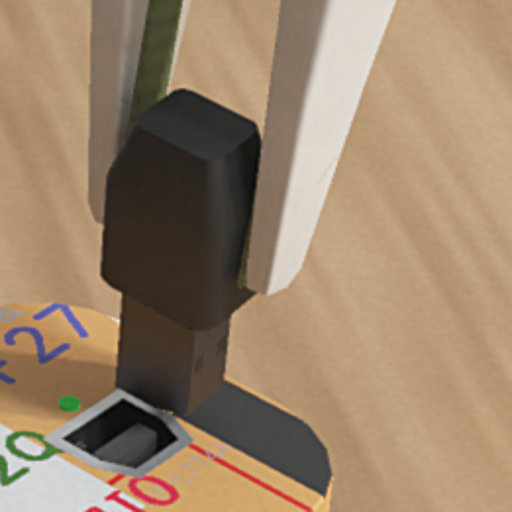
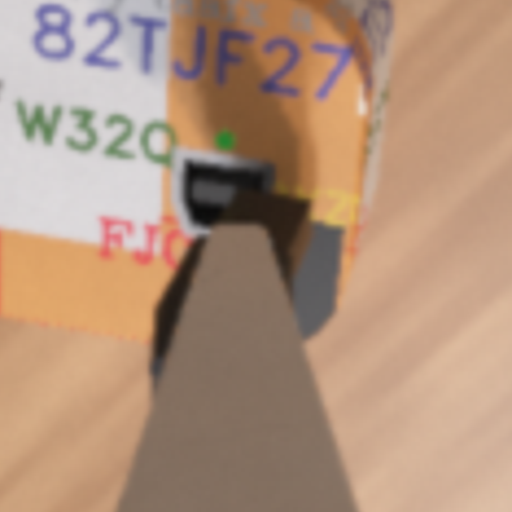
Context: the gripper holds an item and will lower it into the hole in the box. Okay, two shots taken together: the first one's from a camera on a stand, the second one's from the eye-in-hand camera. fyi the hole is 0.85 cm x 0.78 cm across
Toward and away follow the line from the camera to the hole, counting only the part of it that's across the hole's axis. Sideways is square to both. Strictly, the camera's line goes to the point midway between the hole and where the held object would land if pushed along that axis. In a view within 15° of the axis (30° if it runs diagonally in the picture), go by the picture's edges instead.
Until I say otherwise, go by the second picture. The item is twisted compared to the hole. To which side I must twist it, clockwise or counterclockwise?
Clockwise

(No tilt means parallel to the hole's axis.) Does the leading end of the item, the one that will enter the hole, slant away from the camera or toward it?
toward

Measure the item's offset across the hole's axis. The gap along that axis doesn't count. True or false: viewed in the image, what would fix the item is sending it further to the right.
False

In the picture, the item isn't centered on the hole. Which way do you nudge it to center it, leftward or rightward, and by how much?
Leftward, 6 mm

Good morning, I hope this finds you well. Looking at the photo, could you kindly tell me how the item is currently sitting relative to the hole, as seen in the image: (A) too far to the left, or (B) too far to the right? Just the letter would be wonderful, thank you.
B
